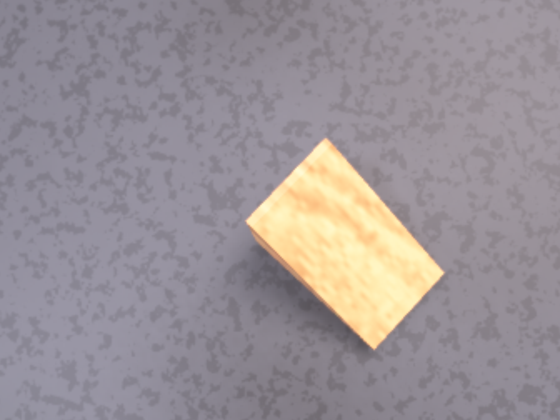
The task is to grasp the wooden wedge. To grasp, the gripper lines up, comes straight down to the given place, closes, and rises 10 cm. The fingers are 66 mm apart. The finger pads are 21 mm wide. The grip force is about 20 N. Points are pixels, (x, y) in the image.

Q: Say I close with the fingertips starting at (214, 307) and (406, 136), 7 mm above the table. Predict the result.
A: It's held firmly, and lifts cleanly.
